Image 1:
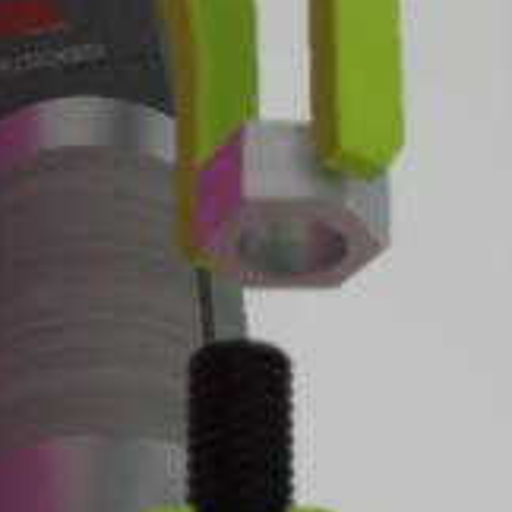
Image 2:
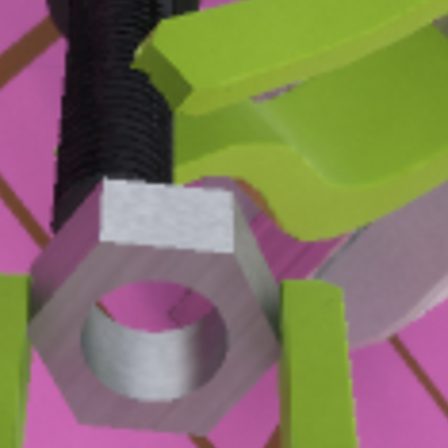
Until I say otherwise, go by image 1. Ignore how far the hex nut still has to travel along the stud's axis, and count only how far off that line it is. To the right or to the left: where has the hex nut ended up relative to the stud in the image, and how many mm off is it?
To the right, 4.0 mm
